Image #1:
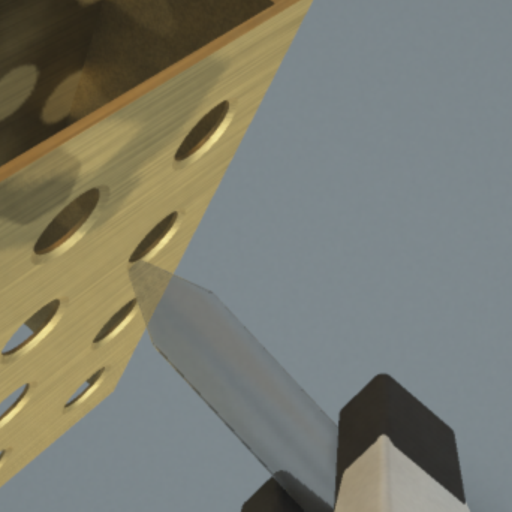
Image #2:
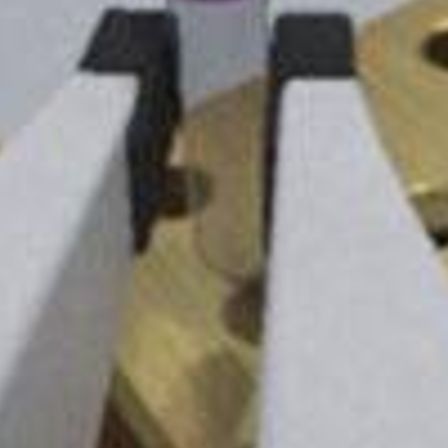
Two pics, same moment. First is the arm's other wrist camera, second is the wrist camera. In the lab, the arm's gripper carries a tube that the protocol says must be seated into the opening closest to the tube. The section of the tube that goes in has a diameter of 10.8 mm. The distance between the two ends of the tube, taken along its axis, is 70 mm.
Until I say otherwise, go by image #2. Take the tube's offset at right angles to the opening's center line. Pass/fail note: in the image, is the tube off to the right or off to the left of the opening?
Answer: Off to the left

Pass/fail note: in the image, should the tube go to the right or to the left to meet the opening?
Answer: To the right

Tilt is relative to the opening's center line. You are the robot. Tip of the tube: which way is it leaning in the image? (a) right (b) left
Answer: b

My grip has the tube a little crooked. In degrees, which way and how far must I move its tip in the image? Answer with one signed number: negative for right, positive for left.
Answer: -2.7°

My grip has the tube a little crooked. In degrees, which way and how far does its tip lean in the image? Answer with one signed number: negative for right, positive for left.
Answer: 2.7°

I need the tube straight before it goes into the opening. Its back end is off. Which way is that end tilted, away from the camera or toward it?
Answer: Toward the camera.

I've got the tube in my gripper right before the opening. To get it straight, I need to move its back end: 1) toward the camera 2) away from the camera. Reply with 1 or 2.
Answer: 2

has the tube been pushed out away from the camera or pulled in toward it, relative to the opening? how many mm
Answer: pulled in toward the camera, 2.5 mm

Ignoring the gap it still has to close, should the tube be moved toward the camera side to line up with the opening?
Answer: No

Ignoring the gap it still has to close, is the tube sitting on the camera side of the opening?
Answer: Yes
